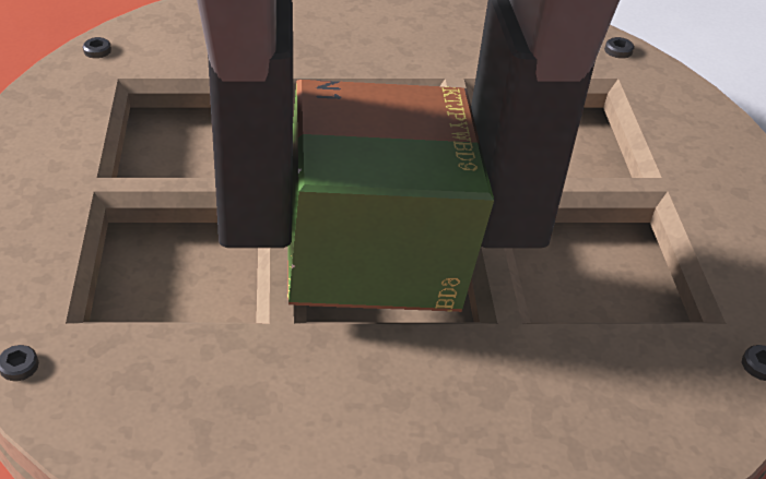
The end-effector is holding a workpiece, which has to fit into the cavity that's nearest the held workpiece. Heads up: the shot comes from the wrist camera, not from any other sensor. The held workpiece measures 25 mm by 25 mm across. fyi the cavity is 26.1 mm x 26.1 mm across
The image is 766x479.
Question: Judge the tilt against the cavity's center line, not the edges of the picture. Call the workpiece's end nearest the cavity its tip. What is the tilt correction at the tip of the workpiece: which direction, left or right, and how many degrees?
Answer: Right, 3°
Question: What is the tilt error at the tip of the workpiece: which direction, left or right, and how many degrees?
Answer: Left, 3°
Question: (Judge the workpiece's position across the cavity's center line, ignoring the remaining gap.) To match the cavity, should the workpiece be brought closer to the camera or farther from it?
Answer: Farther
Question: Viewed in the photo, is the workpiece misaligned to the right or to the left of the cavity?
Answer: Left
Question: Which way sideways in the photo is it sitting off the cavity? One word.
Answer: left
